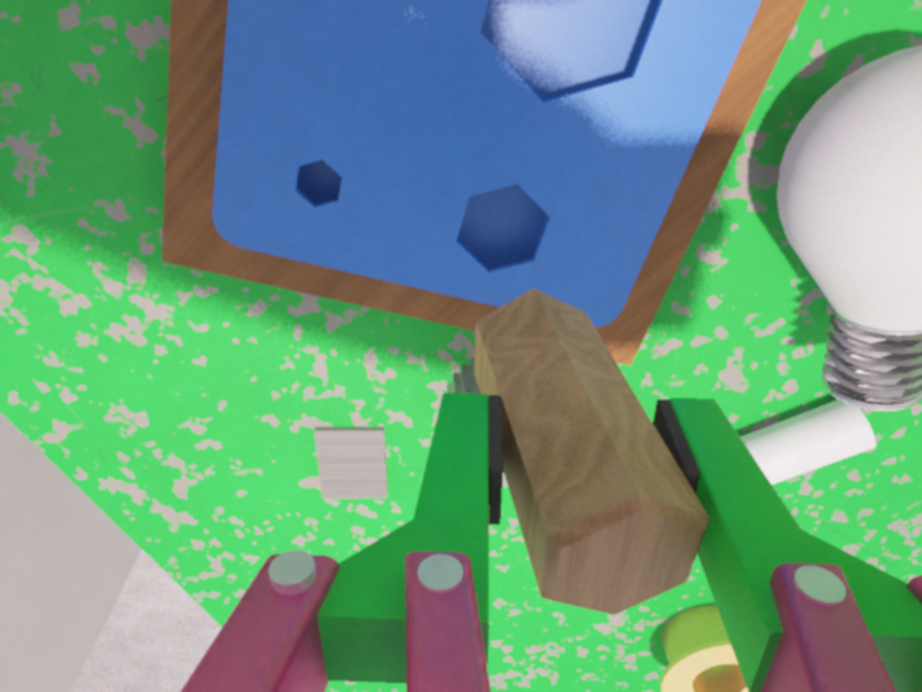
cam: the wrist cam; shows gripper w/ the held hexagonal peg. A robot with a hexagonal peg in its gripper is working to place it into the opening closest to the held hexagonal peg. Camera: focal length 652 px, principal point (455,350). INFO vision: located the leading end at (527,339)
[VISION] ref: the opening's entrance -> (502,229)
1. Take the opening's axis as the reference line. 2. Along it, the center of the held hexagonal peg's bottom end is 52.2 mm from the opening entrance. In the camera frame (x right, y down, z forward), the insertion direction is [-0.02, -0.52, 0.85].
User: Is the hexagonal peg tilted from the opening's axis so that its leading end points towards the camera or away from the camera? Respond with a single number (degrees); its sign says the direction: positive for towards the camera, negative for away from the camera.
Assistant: 5.6

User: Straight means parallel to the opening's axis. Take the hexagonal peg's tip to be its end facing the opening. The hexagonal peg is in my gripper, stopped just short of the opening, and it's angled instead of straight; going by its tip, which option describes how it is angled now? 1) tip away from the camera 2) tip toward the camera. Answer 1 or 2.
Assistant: 2

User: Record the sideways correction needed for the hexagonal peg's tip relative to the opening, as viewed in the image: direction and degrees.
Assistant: Right, 6.5°

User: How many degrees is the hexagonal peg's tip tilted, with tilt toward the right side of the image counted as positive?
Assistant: -6.5°

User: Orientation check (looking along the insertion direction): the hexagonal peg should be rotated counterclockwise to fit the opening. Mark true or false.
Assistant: False

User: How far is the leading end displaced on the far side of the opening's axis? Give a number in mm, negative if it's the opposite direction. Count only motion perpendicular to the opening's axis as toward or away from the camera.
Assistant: 1.3

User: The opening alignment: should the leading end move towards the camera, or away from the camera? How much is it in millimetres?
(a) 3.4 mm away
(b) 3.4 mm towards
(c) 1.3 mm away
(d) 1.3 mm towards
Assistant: d
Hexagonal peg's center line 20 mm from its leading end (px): (558,409)
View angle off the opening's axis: 21.7 deg
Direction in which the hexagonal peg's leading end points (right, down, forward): [-0.16, -0.57, 0.81]
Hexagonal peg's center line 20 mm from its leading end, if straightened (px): (542,404)
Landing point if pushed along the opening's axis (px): (503,234)
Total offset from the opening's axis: 1.3 mm
